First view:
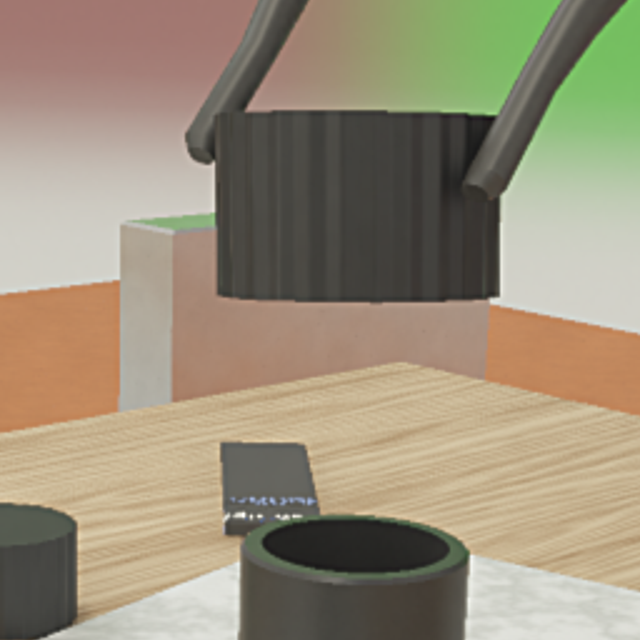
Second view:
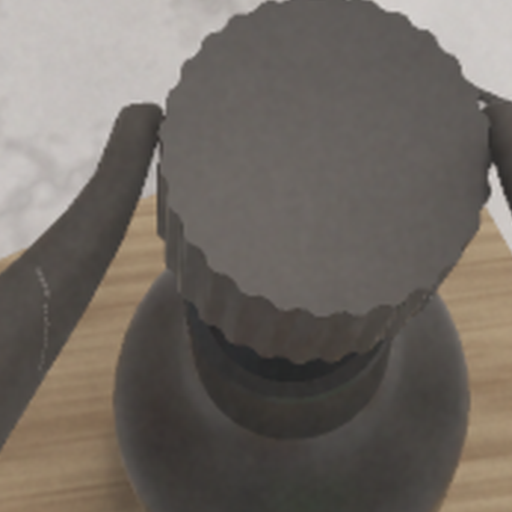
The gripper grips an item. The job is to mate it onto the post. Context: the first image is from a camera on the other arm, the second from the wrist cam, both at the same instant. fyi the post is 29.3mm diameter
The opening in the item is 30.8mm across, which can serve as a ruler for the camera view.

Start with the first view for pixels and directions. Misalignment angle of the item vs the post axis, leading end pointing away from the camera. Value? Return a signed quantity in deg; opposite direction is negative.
-7
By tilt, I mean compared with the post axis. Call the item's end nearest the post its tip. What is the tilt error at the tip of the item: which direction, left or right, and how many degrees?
Right, 2°
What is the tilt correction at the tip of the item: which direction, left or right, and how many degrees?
Left, 2°
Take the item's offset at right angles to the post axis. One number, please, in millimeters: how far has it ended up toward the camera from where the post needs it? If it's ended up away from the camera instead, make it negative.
-2 mm
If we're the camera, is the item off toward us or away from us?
away from us
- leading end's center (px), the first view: [358, 296]
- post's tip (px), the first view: [355, 544]
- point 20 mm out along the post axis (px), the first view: [362, 390]
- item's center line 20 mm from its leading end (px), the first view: [358, 130]
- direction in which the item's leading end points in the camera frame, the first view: [-0.01, 0.98, 0.17]
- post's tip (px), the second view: [291, 292]
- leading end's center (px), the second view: [306, 208]
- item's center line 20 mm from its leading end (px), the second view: [326, 150]
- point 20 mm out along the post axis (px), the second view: [291, 236]
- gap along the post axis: 32 mm
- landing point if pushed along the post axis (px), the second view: [304, 300]
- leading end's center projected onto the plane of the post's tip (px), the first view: [348, 540]
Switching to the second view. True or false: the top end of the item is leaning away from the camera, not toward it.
False
